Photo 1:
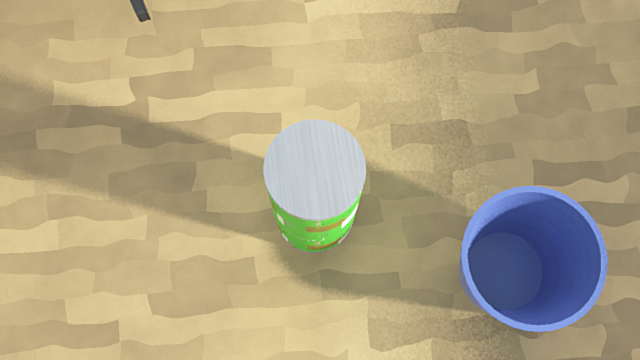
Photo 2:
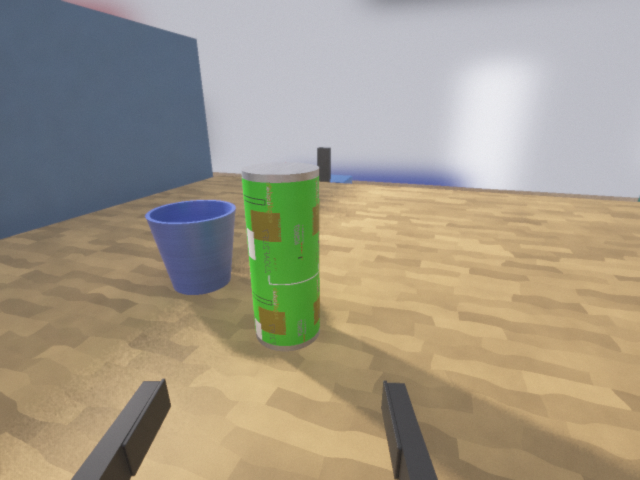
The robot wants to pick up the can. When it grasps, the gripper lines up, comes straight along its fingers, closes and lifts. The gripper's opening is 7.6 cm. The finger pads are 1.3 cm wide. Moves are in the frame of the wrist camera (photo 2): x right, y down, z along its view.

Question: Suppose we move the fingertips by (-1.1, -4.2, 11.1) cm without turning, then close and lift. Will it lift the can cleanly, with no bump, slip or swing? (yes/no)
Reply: no
